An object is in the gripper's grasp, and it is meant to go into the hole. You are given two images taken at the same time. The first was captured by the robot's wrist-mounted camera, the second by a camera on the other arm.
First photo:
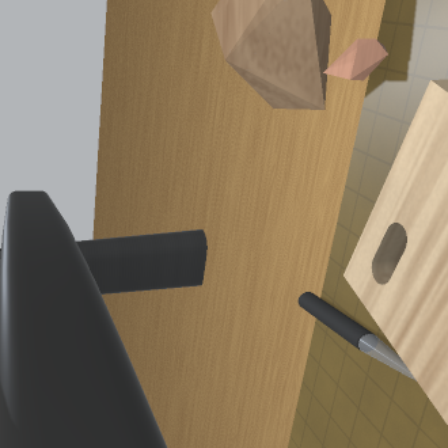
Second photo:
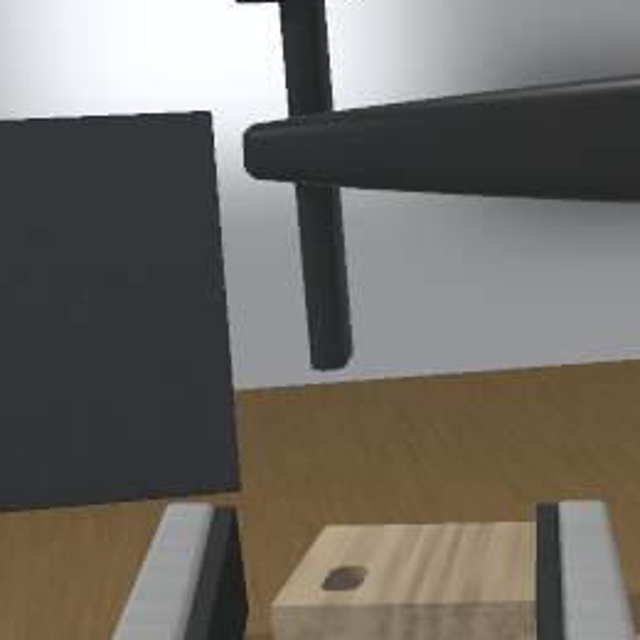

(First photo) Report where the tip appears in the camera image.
[201, 258]
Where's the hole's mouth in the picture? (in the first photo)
[388, 254]
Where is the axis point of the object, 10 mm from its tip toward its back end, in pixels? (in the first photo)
[142, 263]
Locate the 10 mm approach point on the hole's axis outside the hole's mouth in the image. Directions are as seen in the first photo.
[330, 255]
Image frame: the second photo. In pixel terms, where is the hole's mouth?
[345, 578]
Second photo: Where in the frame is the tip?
[332, 360]
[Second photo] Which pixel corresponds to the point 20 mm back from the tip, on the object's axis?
[320, 220]
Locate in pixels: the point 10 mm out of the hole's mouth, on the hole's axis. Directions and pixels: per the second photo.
[341, 511]
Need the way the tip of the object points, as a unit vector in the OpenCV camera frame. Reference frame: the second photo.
[0.05, 0.96, 0.29]
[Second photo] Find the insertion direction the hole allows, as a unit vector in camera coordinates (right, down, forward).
[0.04, 0.98, 0.20]
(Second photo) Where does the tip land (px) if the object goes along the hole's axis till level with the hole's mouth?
[346, 578]
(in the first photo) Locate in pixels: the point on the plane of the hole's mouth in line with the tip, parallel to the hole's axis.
[389, 254]
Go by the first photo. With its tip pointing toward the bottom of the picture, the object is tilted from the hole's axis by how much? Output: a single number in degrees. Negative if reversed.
-4
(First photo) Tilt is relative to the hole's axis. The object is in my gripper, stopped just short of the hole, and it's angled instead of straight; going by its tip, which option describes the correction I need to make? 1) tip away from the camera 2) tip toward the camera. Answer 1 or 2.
1
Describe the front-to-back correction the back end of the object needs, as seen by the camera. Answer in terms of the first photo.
Leaning toward the camera
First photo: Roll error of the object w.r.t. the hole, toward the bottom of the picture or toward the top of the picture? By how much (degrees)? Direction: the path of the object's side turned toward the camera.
0°
